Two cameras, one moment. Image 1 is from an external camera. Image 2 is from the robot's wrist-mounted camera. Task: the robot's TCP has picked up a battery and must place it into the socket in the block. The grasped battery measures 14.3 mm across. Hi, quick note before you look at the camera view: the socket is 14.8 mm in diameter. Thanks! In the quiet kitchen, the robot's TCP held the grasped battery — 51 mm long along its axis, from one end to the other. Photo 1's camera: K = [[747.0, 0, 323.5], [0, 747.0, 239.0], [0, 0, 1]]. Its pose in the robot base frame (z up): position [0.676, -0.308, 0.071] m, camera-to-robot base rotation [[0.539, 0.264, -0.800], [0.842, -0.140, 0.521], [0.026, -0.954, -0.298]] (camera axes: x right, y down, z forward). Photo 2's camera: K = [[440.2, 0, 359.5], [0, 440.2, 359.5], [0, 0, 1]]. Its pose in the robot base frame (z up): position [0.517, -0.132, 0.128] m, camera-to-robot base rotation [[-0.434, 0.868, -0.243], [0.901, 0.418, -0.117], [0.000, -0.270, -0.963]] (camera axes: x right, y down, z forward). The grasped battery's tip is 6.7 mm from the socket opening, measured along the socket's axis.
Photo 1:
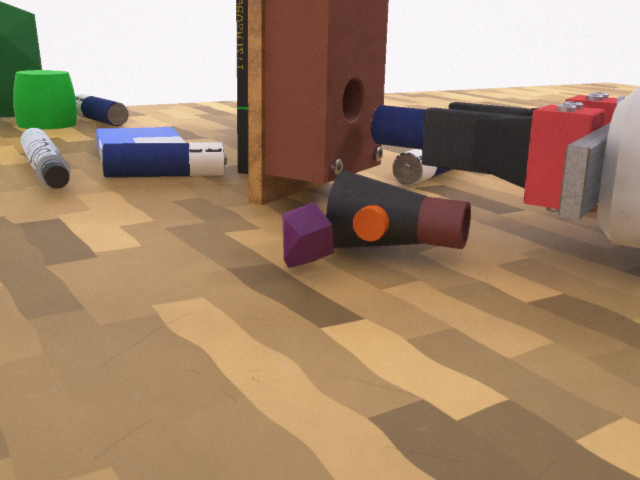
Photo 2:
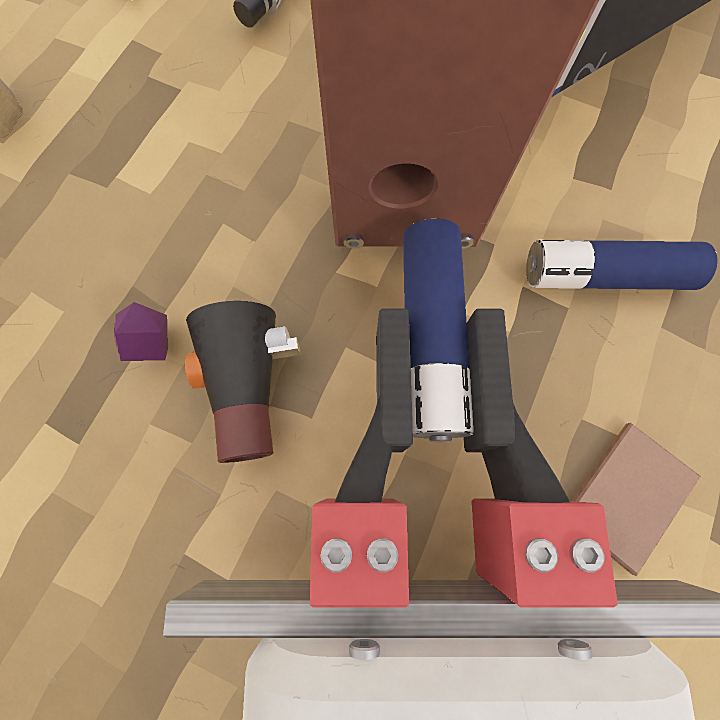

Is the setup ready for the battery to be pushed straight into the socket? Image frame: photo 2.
Not yet. Move the battery 6 mm to the left and 10 mm toward the viewer. Then guide it straight in.
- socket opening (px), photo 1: (353, 100)
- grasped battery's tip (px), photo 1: (379, 124)
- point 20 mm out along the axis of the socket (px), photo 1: (403, 105)
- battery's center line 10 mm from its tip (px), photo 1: (403, 127)
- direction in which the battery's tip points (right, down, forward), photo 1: [-0.85, -0.18, 0.50]
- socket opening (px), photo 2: (403, 187)
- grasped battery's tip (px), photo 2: (431, 233)
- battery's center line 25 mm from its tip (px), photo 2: (435, 328)
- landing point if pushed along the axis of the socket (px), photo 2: (430, 210)
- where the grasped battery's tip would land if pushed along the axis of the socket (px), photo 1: (363, 122)
